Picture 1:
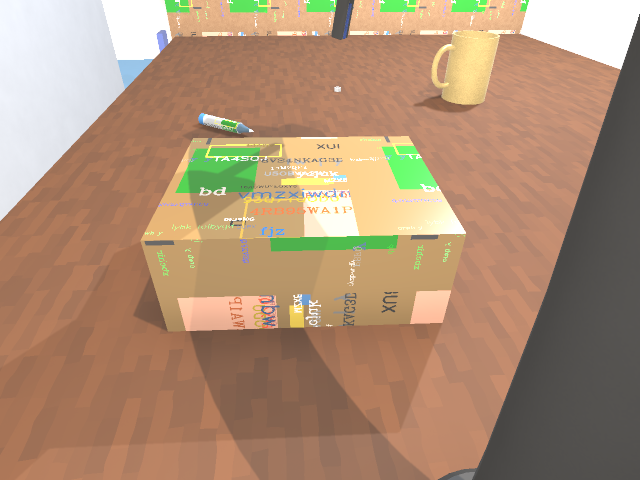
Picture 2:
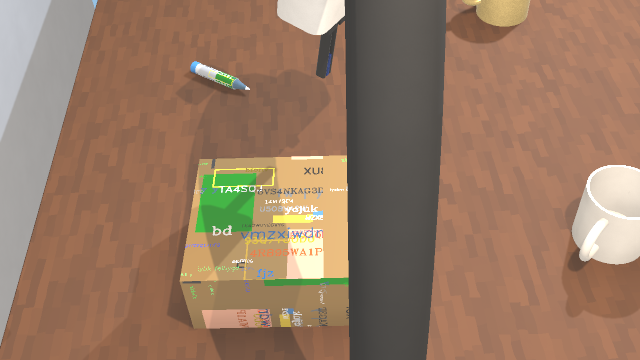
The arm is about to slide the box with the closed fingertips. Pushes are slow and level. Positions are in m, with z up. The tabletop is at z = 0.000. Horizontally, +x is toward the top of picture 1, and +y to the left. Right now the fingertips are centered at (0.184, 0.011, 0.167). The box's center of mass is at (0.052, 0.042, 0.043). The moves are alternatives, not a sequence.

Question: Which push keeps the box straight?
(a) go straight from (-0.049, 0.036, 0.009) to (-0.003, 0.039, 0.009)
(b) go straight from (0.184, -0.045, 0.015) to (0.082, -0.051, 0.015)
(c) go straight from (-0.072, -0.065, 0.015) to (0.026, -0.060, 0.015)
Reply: (a)

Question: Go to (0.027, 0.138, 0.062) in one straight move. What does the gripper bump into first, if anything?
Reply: The box

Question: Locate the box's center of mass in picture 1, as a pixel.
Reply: (304, 220)

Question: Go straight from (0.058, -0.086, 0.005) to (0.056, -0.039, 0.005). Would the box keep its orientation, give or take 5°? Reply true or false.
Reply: true

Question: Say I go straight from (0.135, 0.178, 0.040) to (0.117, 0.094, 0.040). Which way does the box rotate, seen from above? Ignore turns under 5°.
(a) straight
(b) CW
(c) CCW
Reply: b

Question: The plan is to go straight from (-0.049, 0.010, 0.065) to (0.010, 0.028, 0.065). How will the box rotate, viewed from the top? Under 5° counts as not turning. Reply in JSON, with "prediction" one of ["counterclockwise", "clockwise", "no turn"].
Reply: {"prediction": "no turn"}
